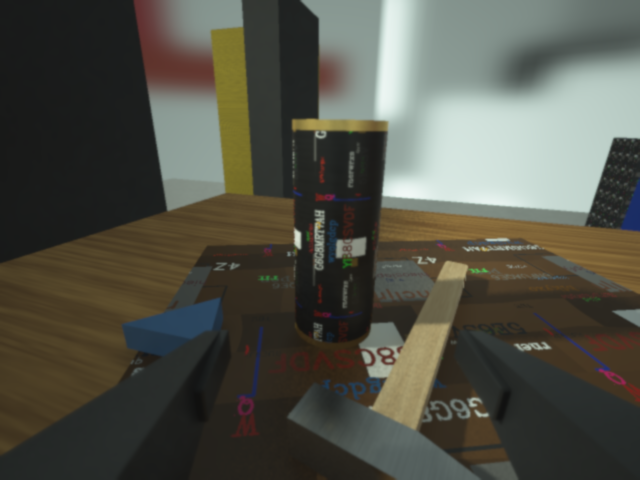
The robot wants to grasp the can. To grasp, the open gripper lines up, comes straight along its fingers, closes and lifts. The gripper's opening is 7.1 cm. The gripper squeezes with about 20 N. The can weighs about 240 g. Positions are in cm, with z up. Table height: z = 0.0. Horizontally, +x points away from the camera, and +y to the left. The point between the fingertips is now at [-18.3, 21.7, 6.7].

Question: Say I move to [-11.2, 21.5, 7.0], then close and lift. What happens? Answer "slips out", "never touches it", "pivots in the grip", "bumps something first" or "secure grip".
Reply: never touches it
